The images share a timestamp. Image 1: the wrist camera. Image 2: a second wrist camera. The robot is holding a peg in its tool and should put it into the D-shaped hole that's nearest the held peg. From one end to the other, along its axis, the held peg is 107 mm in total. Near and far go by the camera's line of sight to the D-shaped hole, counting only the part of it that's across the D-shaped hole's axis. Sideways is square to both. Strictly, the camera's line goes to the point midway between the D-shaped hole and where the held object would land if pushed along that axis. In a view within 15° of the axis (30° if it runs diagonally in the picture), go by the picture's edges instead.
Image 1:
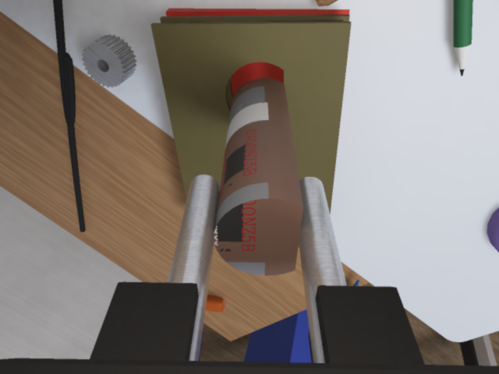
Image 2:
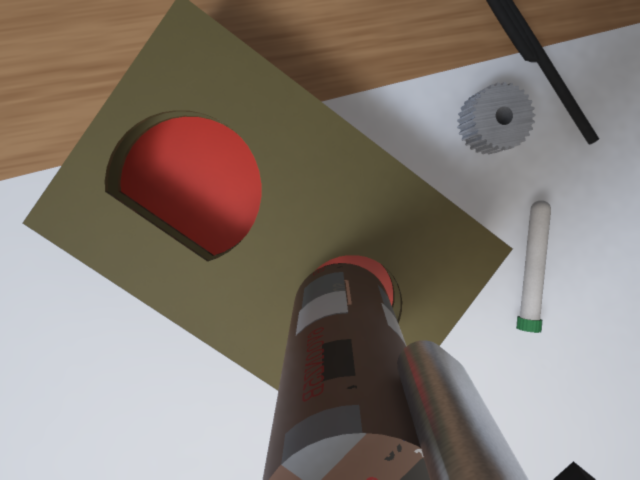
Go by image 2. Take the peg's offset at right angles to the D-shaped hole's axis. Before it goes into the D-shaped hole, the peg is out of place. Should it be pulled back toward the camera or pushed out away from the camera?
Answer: Pushed out

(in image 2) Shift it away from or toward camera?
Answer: Away

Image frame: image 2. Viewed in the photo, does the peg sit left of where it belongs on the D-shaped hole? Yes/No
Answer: Yes

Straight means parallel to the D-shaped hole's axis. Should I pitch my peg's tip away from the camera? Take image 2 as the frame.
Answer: Yes.

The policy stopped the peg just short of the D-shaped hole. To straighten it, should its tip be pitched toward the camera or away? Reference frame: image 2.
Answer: Its tip should be pitched away from the camera.

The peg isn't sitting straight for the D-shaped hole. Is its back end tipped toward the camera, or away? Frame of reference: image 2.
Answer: Away

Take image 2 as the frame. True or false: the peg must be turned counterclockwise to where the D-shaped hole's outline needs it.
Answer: True

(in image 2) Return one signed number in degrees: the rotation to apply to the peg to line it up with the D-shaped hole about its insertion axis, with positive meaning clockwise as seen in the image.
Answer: -4

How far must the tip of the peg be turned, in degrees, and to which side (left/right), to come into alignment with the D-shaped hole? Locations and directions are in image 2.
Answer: 7 degrees, left

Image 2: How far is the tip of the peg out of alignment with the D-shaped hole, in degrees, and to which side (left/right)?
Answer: 7 degrees, right
